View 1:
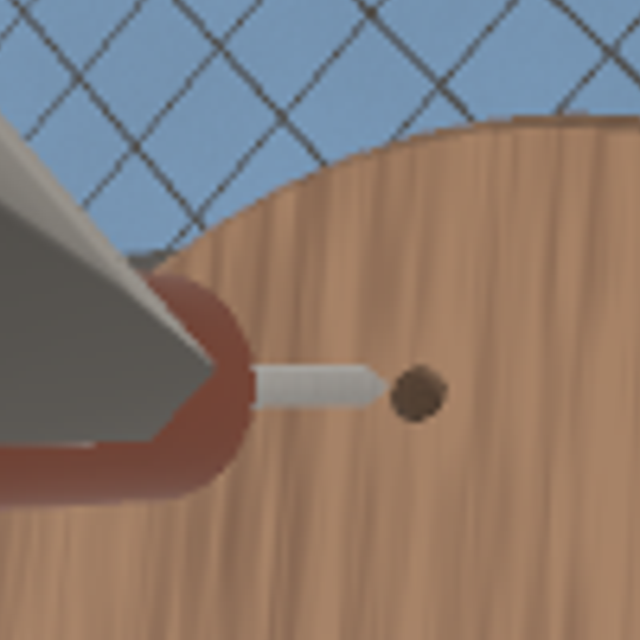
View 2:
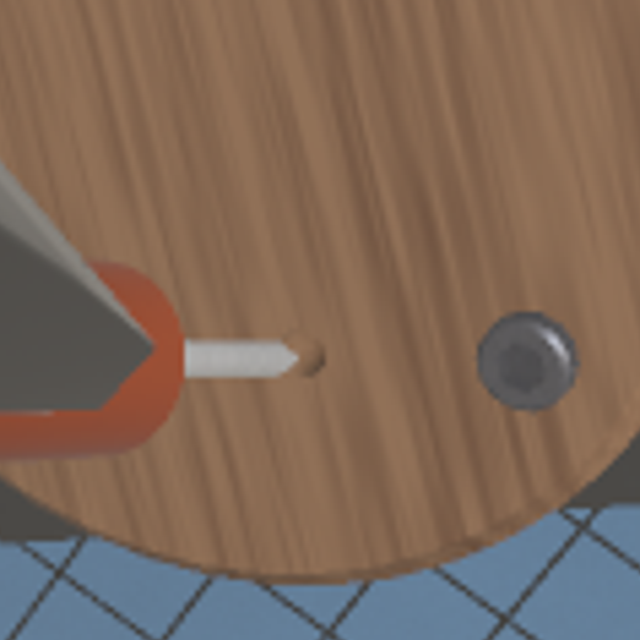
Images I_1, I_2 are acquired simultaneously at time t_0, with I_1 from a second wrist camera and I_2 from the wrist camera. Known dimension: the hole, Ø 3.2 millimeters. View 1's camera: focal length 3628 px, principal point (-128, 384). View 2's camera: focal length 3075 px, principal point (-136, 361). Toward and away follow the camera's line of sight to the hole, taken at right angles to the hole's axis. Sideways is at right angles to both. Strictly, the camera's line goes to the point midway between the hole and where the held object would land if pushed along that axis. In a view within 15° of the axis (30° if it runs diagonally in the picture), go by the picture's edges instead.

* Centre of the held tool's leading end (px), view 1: (385, 386)
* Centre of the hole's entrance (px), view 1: (418, 393)
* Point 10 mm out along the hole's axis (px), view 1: (342, 324)
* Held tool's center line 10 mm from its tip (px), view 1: (301, 386)
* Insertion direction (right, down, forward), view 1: [0.51, 0.36, 0.78]
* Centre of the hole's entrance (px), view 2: (302, 352)
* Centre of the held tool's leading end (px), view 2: (296, 359)
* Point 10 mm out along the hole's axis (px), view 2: (236, 411)
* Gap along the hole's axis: 2.5 mm
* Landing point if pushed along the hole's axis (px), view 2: (311, 344)
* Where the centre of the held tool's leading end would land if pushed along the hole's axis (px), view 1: (404, 402)
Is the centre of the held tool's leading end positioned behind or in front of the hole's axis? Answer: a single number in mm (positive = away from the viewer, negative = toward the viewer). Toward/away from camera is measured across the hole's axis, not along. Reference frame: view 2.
-0.9
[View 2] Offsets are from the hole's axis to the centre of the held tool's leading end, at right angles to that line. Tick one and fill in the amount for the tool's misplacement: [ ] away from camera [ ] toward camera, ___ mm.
Toward camera, 0.9 mm
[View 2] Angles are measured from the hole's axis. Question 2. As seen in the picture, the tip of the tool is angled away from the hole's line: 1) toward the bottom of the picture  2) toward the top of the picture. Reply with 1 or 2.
1
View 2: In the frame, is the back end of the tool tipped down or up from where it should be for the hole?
up
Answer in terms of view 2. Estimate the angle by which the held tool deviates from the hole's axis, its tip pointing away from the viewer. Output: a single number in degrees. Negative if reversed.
13.1
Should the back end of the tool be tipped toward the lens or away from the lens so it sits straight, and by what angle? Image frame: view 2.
Away from the lens, 13.1°
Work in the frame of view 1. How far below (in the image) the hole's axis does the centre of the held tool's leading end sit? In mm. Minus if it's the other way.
0.9
